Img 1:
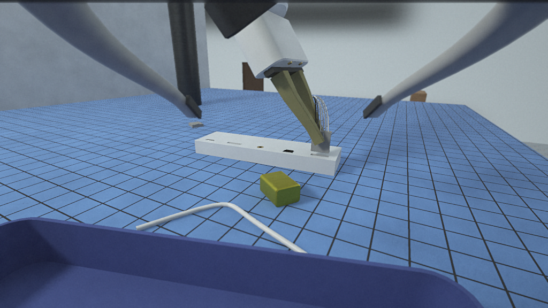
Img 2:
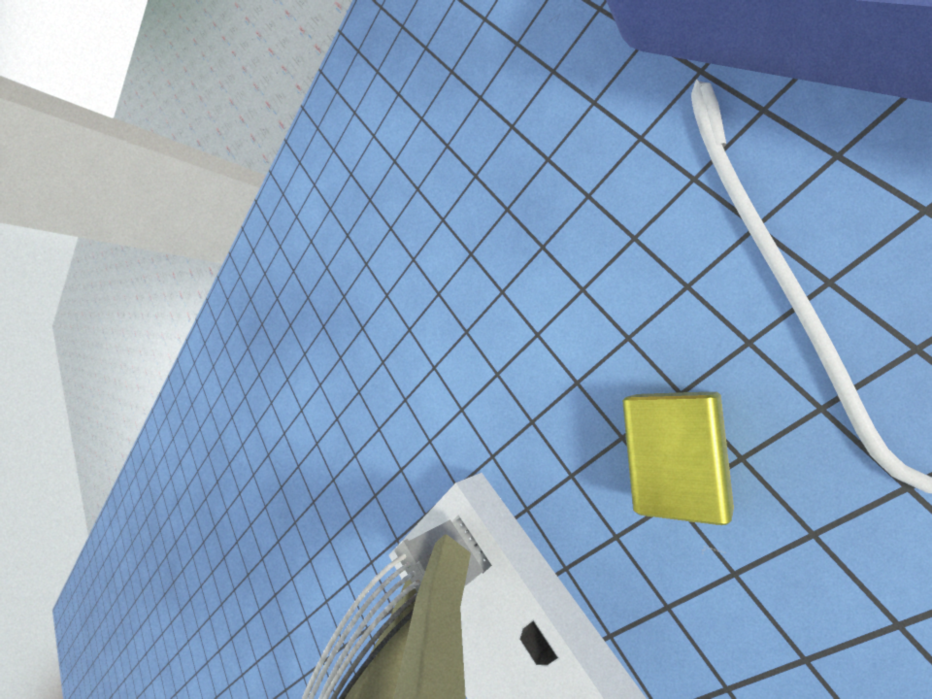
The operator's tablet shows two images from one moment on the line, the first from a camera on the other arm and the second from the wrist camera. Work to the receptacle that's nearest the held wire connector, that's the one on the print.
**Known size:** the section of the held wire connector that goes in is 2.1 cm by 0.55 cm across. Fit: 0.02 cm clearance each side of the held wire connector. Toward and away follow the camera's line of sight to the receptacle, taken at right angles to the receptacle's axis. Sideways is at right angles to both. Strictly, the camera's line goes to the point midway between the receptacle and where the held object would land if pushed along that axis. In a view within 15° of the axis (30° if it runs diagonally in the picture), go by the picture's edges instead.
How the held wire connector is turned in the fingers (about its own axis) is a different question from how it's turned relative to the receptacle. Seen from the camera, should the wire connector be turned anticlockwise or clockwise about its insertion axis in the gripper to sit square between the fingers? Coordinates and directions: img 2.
Clockwise
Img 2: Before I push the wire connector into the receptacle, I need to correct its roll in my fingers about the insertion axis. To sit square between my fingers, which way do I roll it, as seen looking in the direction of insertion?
Clockwise
